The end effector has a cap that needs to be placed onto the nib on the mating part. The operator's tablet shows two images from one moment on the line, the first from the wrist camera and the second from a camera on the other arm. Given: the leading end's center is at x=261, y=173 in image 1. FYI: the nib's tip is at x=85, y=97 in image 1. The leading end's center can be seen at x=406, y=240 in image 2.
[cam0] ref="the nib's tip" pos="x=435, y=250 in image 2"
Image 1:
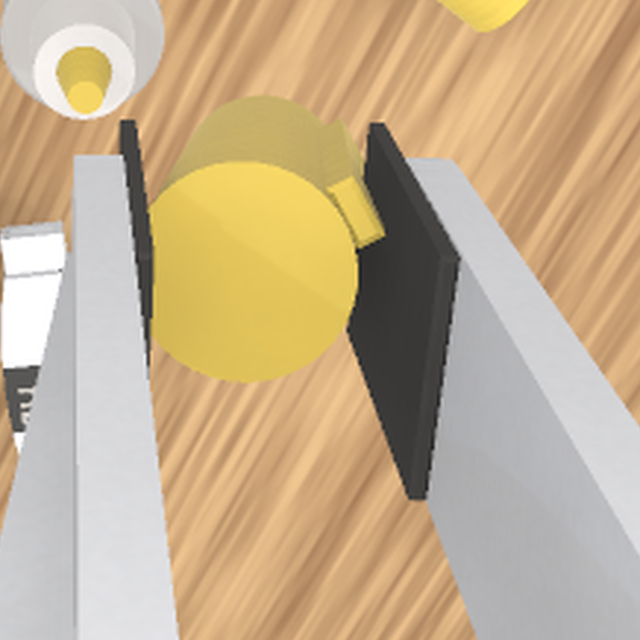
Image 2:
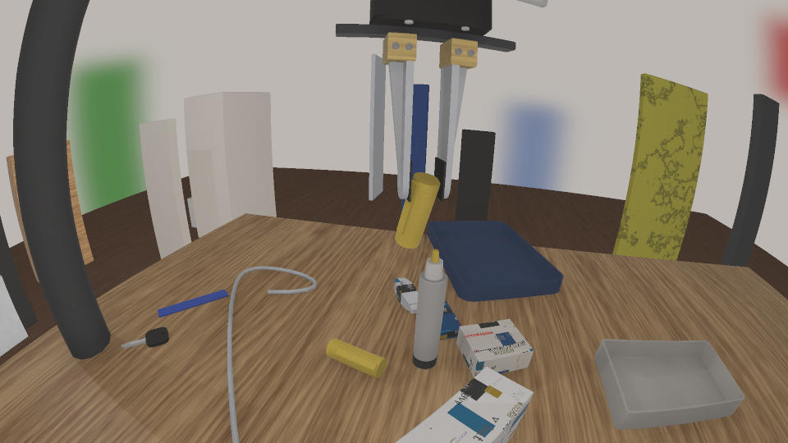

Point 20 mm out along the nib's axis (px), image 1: x=89, y=166
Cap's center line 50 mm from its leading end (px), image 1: x=243, y=268
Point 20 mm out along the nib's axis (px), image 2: x=438, y=224
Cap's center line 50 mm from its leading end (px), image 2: x=426, y=181
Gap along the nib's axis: 5 mm
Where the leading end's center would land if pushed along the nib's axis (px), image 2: x=406, y=247
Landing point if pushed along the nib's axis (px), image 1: x=256, y=155
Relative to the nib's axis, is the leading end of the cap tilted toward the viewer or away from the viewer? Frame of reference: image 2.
Away
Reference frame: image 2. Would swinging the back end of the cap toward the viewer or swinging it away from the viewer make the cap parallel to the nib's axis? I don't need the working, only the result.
Away
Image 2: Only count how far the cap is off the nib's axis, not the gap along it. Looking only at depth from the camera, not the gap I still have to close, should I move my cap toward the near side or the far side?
Toward the near side.
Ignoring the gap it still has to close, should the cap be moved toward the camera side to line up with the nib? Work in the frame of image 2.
Yes
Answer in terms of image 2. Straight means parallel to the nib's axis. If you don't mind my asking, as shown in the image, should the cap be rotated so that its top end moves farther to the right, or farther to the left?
Its top end should move 13° farther to the left.
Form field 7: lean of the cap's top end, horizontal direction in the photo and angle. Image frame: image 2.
Right, 13°
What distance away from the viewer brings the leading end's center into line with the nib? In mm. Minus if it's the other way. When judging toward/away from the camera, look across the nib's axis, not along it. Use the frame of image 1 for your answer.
-12
